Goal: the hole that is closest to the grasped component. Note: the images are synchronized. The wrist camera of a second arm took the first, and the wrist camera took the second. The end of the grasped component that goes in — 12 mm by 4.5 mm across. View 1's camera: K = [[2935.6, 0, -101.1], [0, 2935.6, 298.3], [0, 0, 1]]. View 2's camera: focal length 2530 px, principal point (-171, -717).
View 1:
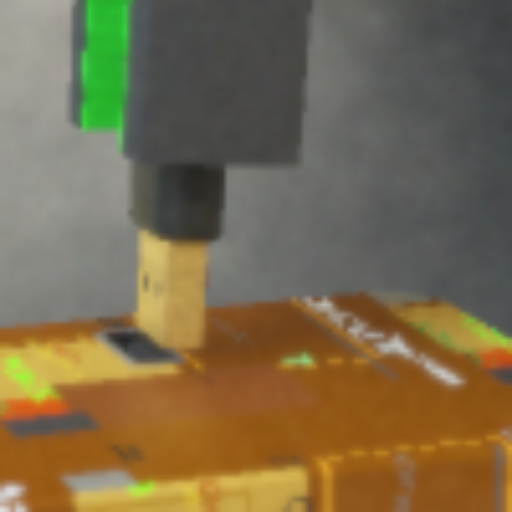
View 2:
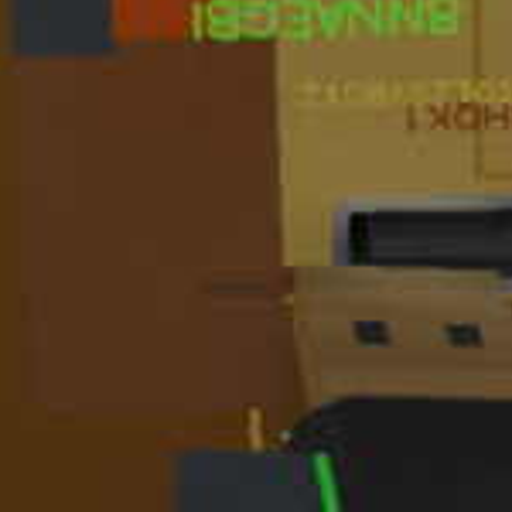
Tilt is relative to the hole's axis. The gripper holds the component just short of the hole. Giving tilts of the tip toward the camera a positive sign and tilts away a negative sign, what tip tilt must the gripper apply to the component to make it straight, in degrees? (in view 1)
-5°
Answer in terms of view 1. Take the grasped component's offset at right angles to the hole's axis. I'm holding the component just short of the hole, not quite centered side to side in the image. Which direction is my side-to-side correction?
Leftward.
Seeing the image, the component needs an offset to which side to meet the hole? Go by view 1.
The left
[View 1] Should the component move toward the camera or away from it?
away
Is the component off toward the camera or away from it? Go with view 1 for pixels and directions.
toward
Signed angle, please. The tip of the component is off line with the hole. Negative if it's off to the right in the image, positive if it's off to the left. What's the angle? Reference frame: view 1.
3°
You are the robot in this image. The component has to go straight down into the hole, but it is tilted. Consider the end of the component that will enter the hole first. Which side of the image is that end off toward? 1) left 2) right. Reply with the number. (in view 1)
1
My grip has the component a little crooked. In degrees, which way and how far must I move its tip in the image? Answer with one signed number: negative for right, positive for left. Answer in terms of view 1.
-3°
